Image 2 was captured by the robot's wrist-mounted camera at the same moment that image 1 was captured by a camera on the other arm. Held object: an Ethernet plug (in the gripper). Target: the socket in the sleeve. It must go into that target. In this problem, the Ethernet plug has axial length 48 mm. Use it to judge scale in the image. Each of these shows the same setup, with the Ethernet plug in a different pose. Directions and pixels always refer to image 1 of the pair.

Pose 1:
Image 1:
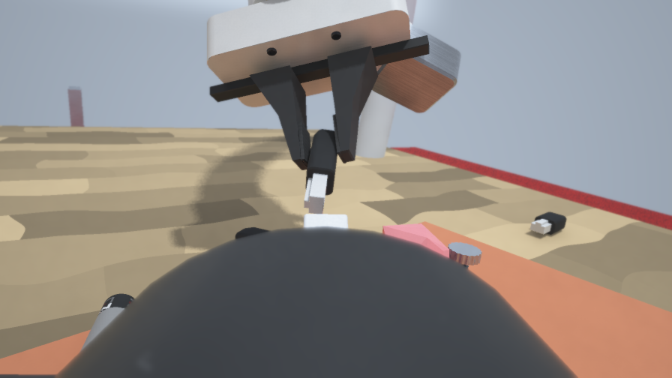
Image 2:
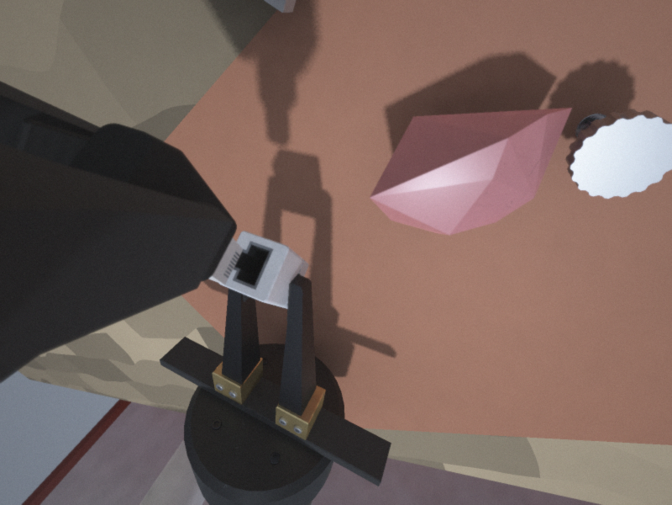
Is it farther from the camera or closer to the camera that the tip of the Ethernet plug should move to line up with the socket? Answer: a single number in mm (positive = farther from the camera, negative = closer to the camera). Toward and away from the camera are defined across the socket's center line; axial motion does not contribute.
3.1
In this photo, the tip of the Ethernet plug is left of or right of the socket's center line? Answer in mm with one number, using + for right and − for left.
-4.0
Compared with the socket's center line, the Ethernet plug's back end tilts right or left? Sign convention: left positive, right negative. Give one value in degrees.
-6

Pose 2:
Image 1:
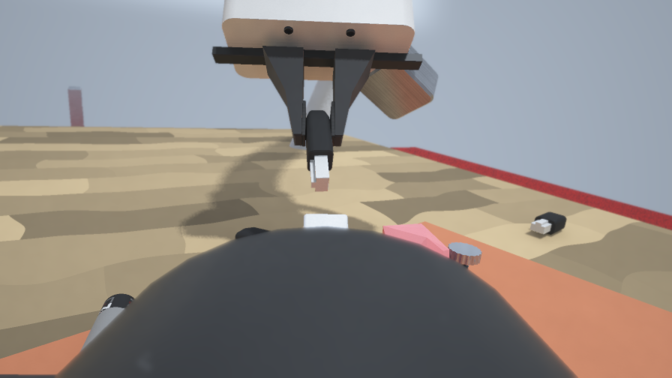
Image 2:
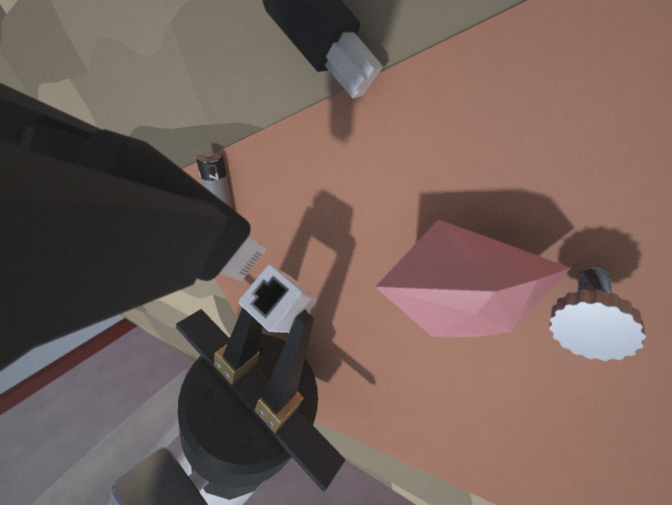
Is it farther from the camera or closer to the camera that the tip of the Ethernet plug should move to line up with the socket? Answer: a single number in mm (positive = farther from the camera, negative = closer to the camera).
-8.4
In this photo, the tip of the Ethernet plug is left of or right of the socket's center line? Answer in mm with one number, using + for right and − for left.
-1.3
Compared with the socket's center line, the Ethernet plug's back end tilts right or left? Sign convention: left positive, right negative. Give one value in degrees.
3

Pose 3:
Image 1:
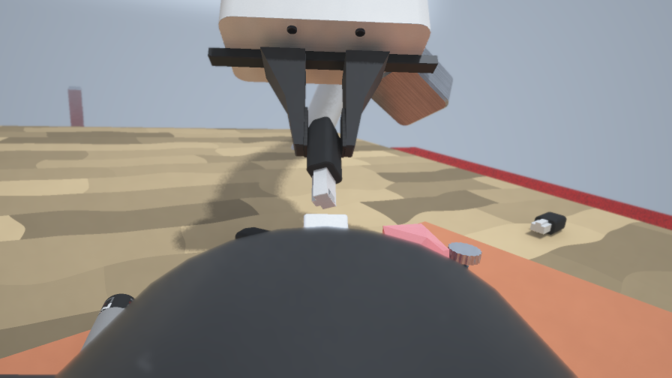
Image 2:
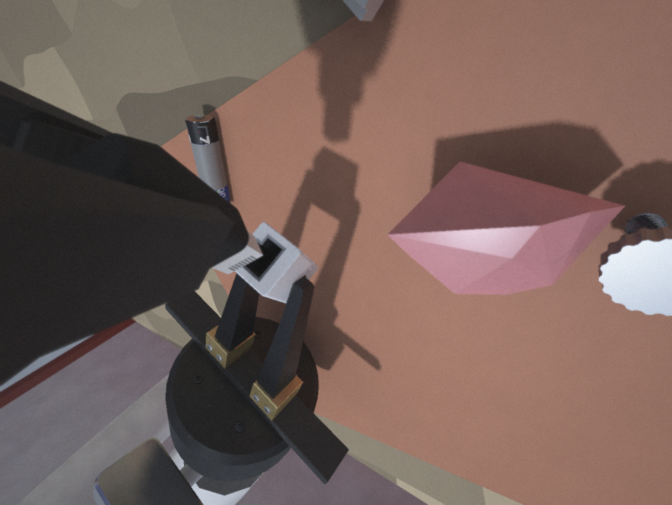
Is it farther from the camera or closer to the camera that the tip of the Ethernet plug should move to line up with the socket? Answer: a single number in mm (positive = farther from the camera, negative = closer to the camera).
2.8
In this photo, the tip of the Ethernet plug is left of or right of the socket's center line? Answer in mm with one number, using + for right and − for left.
0.0
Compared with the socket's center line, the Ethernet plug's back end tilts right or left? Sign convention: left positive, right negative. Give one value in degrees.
0

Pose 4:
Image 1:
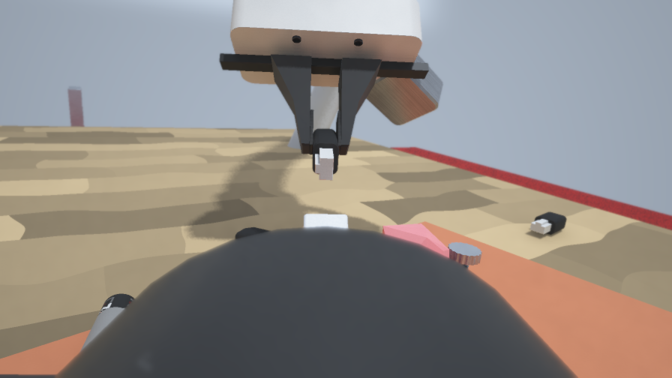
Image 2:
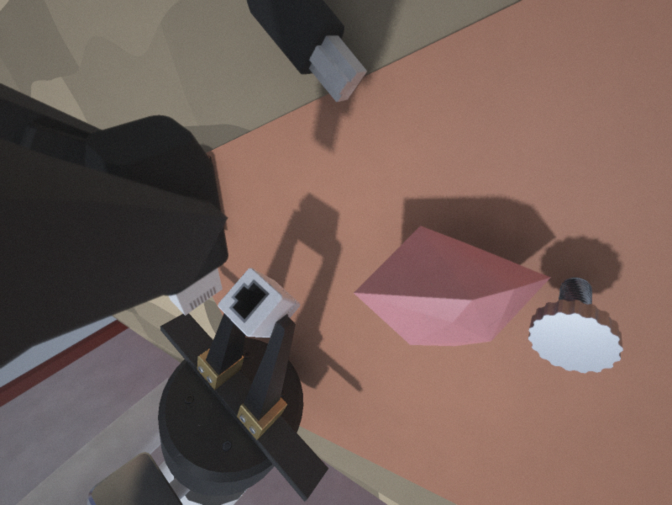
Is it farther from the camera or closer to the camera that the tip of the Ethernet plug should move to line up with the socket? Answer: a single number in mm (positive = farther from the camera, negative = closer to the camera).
2.4
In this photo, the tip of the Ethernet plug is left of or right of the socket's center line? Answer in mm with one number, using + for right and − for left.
0.9
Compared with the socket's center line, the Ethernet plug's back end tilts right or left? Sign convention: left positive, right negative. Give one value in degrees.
1

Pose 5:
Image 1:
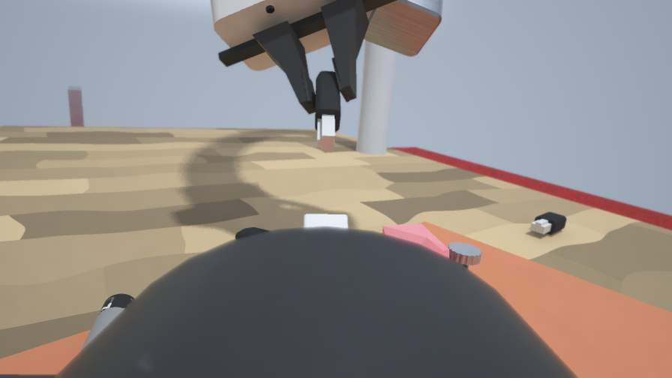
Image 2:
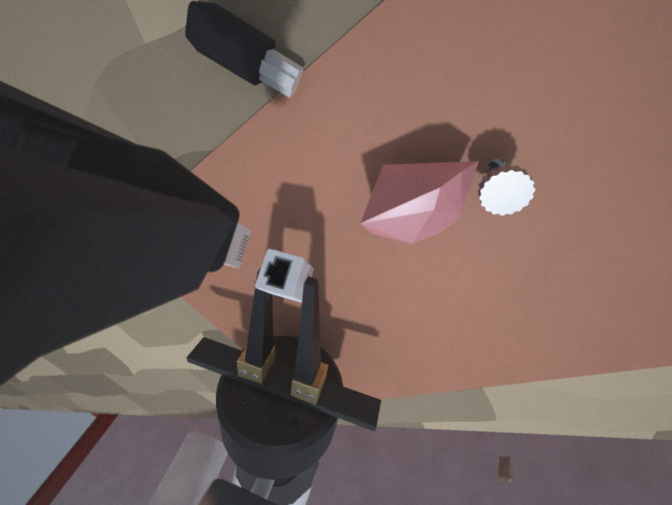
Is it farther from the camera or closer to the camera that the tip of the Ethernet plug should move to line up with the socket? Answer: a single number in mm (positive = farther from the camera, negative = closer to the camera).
1.0
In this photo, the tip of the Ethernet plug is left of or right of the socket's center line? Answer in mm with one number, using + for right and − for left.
1.9
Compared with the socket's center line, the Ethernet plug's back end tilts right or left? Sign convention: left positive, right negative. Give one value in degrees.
0
